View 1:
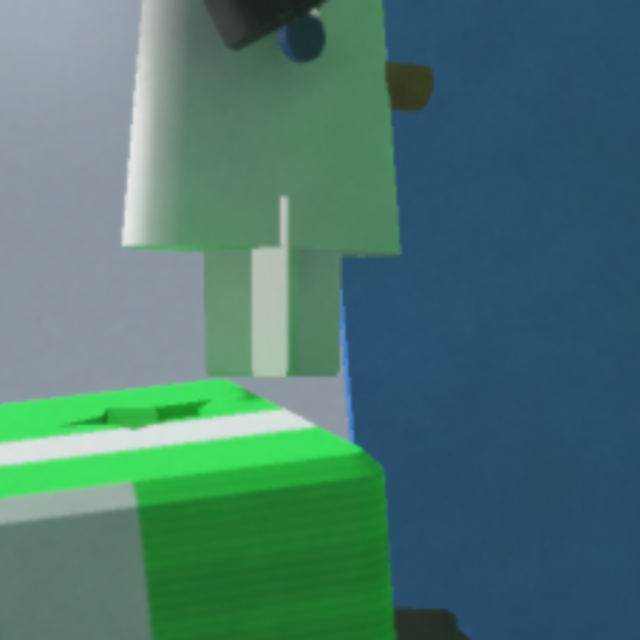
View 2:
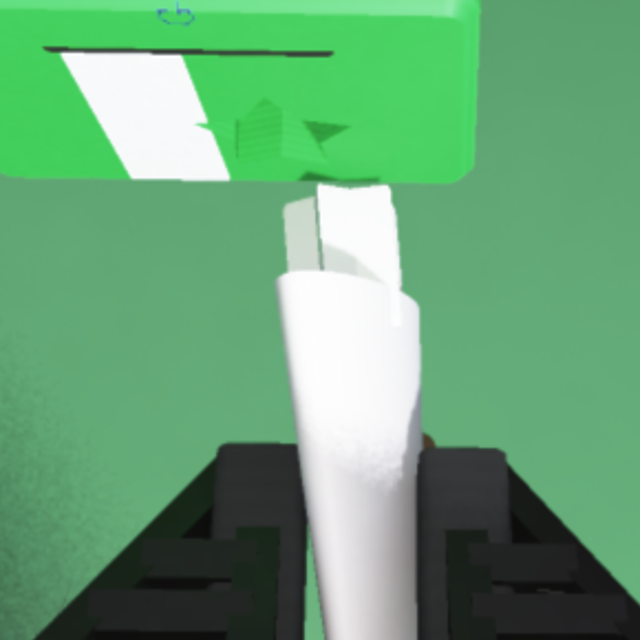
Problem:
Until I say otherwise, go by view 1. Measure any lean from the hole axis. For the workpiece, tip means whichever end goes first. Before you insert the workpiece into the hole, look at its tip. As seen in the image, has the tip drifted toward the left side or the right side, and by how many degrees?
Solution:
The left side, 5.2 degrees
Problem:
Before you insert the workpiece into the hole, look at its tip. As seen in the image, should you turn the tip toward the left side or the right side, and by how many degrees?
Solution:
The right side, 5.2 degrees
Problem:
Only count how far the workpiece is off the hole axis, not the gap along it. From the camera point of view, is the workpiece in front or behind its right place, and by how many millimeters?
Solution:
Behind, 5.7 mm
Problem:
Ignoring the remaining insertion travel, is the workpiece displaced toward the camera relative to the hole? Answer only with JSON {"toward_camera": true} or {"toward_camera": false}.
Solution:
{"toward_camera": false}
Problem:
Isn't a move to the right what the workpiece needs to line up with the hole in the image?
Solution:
No
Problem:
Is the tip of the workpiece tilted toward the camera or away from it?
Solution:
toward
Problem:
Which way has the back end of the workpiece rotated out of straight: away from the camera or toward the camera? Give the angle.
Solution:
Away from the camera, 6.3°
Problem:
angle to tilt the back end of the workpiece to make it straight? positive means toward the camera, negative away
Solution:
+6.3°
